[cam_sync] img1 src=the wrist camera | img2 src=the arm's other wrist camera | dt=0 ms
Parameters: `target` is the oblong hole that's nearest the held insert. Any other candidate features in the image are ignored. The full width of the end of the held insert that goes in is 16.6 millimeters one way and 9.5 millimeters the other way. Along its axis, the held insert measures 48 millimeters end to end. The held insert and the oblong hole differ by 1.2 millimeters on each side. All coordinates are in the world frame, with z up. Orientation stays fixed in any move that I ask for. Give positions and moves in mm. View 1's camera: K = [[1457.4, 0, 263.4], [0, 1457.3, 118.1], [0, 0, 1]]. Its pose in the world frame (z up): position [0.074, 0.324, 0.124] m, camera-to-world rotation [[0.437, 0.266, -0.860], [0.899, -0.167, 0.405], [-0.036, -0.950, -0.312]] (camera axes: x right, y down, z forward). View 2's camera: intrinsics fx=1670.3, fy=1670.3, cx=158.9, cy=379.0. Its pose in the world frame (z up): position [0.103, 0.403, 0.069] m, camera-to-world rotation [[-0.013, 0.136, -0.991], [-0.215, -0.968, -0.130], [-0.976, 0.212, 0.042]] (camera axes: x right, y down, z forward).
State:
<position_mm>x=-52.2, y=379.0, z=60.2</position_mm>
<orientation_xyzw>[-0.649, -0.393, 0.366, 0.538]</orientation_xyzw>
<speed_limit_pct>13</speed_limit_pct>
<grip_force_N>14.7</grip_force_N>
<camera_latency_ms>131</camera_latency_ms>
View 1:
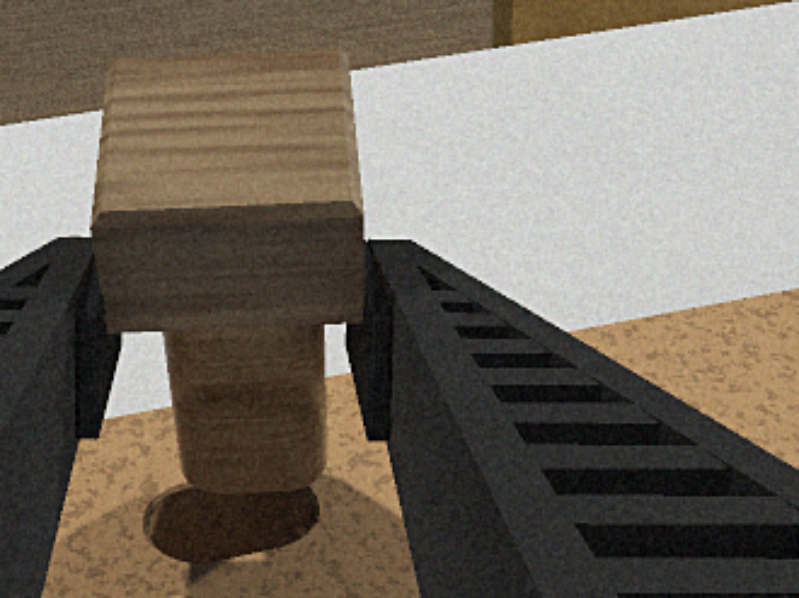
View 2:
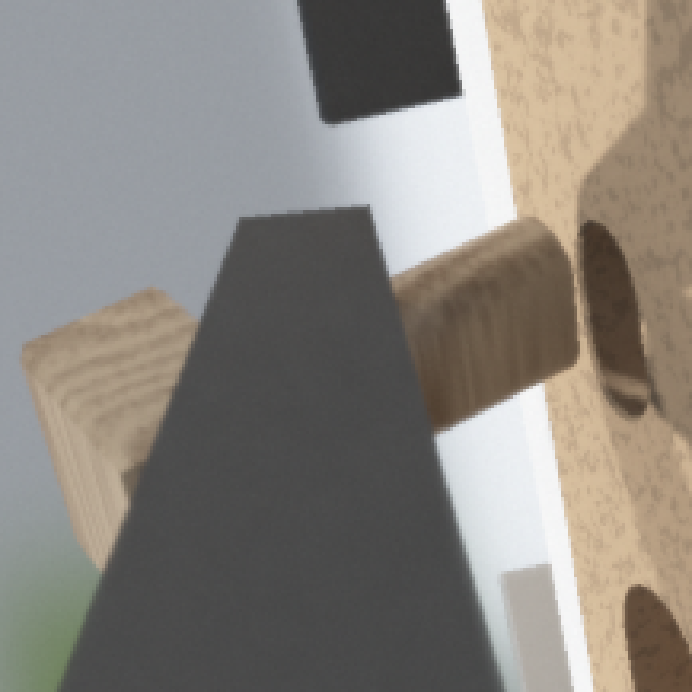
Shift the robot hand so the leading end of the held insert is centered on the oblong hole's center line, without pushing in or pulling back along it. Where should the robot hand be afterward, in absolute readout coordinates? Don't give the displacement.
x=-49.6, y=375.1, z=59.6
